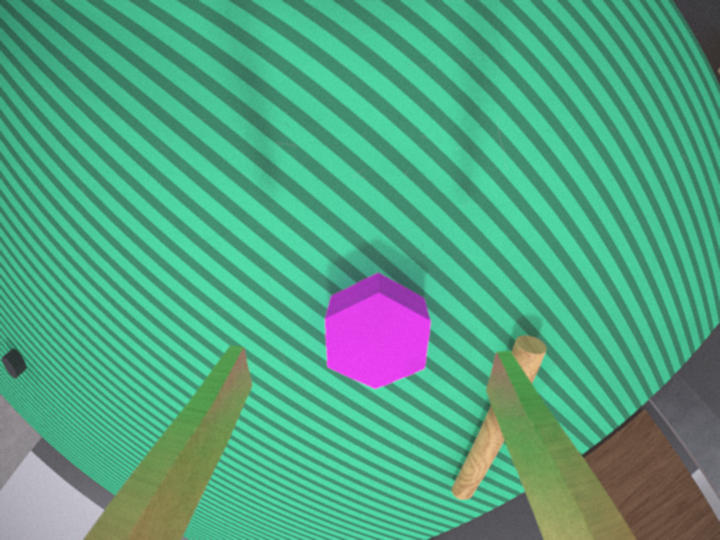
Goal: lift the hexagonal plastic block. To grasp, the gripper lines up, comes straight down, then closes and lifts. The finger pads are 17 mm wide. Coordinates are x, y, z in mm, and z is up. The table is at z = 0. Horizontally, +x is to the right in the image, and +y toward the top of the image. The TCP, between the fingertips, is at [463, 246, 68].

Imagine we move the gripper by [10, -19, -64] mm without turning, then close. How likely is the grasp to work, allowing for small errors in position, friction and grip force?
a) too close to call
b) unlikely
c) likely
c

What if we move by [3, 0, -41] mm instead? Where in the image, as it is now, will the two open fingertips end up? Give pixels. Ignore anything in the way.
[284, 309] and [470, 312]

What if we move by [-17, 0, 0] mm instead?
[203, 362] and [440, 374]

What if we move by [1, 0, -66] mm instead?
[292, 285] and [454, 287]

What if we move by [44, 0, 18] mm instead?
[382, 414] and [618, 393]
